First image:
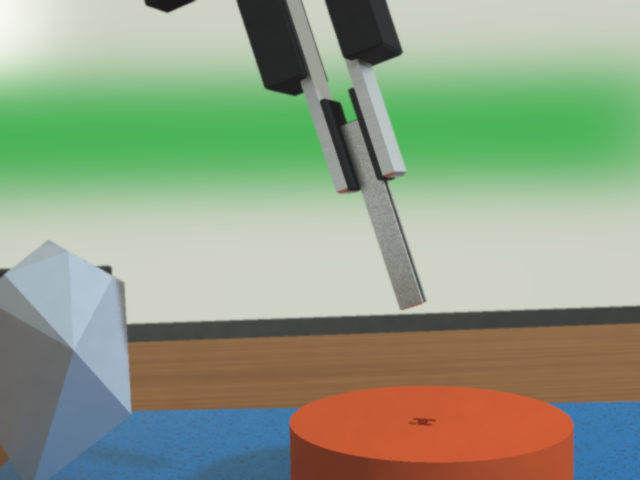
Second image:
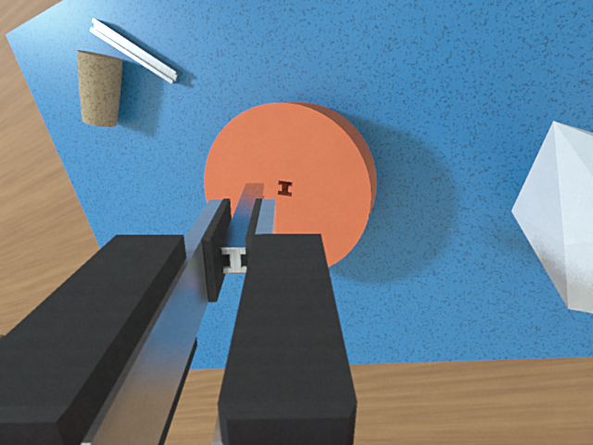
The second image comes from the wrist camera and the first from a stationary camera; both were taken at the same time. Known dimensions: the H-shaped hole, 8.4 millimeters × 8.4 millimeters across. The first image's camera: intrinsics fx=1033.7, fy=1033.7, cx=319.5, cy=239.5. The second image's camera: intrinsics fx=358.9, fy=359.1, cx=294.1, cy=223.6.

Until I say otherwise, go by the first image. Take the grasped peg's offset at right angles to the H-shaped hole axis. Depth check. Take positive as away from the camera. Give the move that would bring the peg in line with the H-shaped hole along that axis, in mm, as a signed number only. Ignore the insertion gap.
+9
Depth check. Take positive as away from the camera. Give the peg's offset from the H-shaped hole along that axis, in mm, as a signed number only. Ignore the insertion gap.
-9
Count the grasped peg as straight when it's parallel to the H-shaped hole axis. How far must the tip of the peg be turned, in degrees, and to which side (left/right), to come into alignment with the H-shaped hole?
18 degrees, left
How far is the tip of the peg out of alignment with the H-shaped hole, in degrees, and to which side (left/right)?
18 degrees, right
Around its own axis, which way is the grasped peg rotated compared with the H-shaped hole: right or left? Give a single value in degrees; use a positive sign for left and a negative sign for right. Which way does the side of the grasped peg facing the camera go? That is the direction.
-3
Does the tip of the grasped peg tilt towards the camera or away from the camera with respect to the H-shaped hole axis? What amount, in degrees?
towards, 6 deg
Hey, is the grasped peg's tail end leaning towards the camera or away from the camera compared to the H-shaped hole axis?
away
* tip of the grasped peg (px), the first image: (413, 305)
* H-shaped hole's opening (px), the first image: (422, 421)
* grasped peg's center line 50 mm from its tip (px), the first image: (368, 167)
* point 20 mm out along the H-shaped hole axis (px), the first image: (421, 366)
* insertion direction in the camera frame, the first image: [0.02, 1.00, 0.10]
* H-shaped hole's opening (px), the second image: (284, 188)
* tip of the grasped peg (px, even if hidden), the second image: (255, 191)
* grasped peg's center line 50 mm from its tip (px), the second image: (242, 236)
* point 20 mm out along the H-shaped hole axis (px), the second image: (272, 197)
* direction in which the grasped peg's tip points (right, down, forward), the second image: [-0.02, -0.38, 0.93]
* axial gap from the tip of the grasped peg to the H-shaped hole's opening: 43 mm
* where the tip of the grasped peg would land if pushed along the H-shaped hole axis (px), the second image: (286, 172)
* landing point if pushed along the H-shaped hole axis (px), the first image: (415, 428)
